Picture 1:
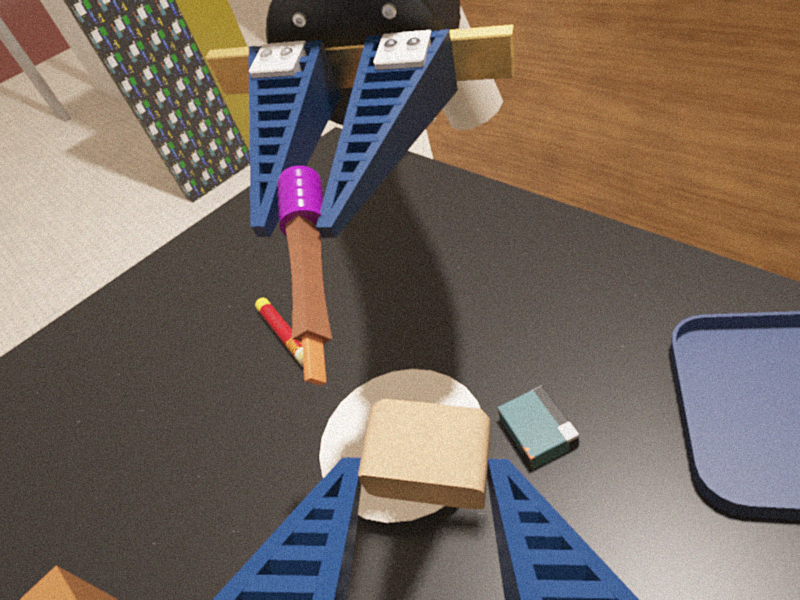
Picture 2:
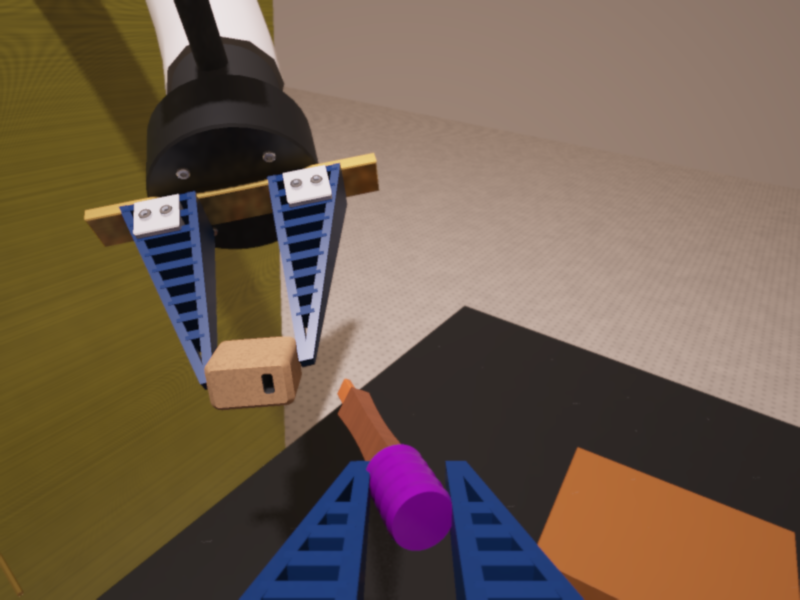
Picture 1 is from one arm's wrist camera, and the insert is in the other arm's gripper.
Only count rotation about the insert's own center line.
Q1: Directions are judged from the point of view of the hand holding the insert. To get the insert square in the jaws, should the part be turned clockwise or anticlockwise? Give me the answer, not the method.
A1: anticlockwise
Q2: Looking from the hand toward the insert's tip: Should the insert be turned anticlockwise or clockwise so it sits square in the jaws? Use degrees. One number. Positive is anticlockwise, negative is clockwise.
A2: 28
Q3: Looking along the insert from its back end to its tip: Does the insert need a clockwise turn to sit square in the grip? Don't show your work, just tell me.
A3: no
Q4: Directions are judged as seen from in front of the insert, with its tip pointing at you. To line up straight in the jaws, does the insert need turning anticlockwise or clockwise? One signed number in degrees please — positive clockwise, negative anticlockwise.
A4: 28
